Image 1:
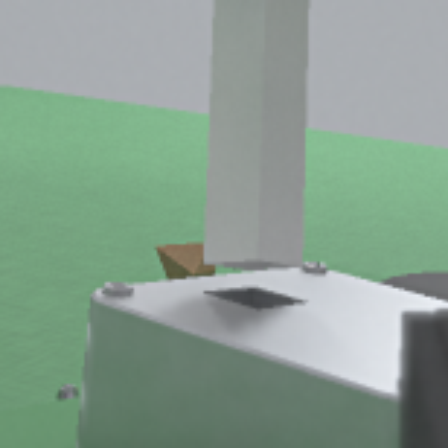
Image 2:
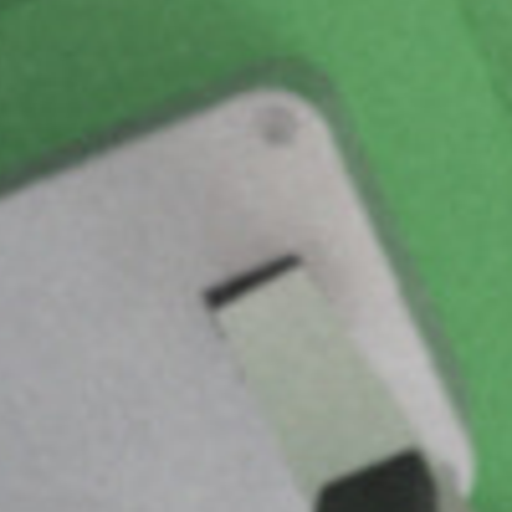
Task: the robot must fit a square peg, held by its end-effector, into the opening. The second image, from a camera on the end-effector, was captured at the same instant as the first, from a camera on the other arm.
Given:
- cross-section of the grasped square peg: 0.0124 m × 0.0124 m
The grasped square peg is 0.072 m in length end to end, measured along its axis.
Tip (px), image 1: (253, 265)
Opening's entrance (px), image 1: (255, 297)
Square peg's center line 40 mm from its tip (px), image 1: (260, 46)
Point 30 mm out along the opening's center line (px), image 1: (273, 128)
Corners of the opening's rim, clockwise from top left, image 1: (202, 292), (253, 286), (307, 302), (257, 309)
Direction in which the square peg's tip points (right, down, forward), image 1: [-0.03, 0.98, -0.21]
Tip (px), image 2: (278, 329)
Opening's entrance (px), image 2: (270, 318)
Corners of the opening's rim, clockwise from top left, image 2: (202, 292), (296, 253), (337, 343), (245, 381)
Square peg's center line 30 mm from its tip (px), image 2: (337, 430)
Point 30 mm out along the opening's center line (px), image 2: (244, 405)
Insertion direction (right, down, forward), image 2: [0.00, -0.26, 0.97]
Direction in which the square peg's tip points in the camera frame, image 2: [-0.30, -0.30, 0.91]
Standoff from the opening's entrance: 0.0053 m
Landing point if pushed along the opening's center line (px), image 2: (282, 315)
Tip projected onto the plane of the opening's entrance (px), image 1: (250, 295)
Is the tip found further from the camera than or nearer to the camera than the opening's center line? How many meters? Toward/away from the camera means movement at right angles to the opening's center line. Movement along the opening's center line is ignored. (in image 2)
Nearer, 0.0008 m
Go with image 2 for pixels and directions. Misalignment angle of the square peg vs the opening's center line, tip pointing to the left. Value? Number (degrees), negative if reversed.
17
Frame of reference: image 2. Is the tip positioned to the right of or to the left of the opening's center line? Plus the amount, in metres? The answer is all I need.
Right, 0.0014 m
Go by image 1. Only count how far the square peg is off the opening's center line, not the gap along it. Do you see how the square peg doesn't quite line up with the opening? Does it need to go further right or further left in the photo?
It needs to go further right.
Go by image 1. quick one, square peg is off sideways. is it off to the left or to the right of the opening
to the left
